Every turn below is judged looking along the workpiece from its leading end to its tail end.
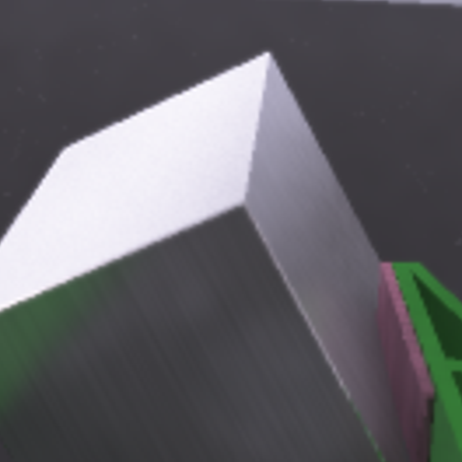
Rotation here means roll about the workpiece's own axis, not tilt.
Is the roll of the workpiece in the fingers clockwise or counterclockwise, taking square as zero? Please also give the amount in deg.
29° clockwise

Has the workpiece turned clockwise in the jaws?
yes
